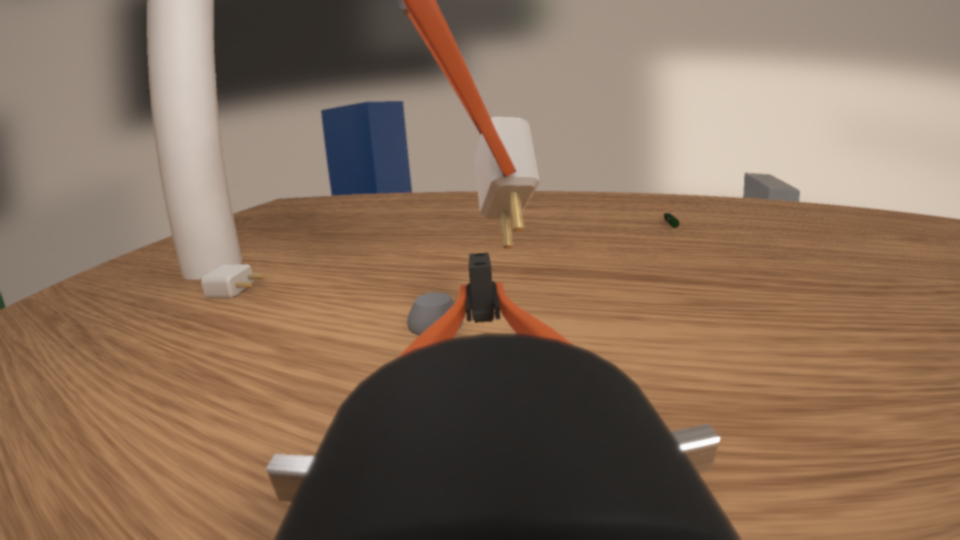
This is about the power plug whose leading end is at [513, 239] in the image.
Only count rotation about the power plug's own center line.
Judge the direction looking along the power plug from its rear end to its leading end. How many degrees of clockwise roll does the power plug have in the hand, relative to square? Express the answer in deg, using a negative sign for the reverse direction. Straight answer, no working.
-14
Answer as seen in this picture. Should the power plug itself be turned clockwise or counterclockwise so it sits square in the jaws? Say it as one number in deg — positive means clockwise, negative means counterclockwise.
-14
